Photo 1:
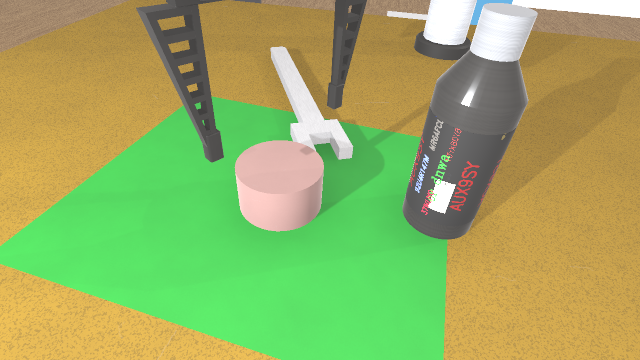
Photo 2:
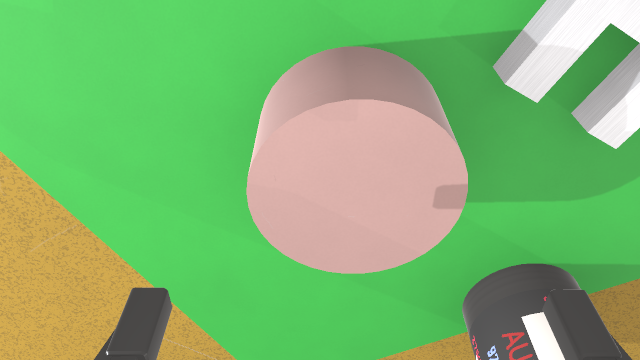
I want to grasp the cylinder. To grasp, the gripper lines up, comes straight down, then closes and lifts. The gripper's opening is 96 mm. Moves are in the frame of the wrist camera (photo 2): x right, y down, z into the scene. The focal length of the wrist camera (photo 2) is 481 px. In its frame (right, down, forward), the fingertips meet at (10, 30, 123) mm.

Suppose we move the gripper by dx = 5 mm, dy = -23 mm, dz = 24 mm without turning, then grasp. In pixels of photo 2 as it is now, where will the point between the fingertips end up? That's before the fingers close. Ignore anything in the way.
(367, 204)

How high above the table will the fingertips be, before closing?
40 mm

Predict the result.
The fingers miss it, and close on air.

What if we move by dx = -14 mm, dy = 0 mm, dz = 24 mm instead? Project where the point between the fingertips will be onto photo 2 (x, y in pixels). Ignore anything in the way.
(305, 279)

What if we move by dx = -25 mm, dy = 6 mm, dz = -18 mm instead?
(250, 344)
